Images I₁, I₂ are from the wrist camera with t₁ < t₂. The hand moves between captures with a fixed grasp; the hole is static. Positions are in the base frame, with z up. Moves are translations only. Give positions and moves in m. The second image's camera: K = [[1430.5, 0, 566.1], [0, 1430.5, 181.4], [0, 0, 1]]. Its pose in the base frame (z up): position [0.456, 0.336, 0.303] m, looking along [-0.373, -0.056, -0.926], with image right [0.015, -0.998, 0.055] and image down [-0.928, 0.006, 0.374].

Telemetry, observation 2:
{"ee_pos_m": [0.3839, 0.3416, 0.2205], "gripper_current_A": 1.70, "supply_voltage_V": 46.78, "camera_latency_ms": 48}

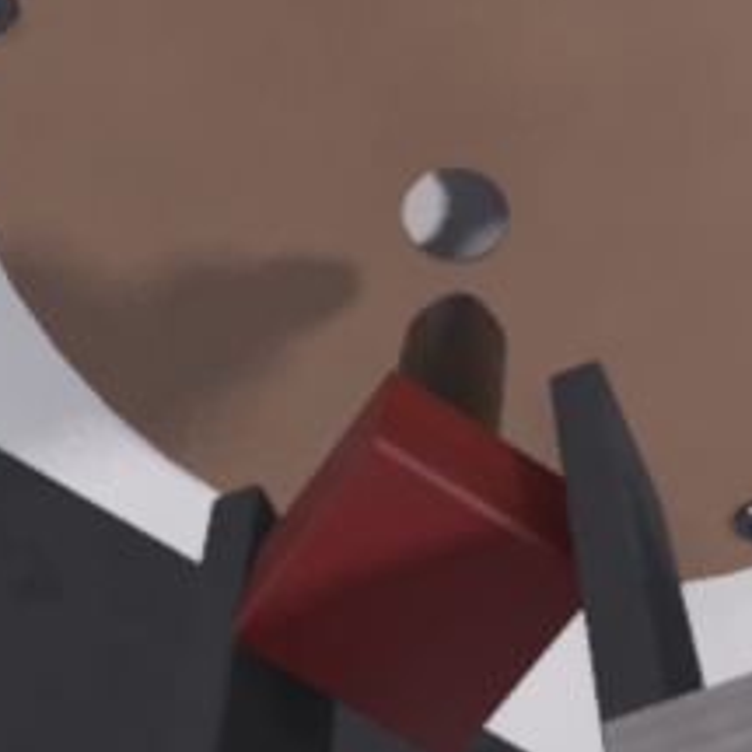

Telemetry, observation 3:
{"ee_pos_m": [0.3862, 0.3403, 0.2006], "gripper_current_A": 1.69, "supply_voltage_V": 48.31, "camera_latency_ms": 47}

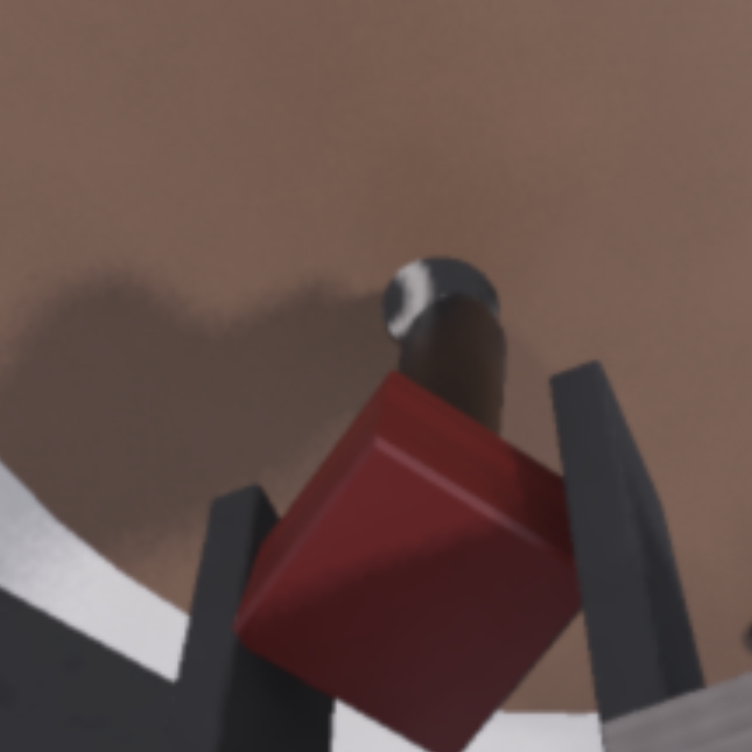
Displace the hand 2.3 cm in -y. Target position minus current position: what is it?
[0.0000, -0.0230, 0.0000]

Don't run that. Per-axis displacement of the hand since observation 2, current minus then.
[0.0023, -0.0013, -0.0199]

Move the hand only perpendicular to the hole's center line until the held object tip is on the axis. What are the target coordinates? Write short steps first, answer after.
Now at [0.3862, 0.3403, 0.2006]
Move by [0.0007, 0.0020, 0.0000]
x: 0.3862 + 0.0007 = 0.3869
y: 0.3403 + 0.0020 = 0.3423
z: 0.2006 + 0.0000 = 0.2006
=> [0.3869, 0.3423, 0.2006]

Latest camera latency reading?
47 ms
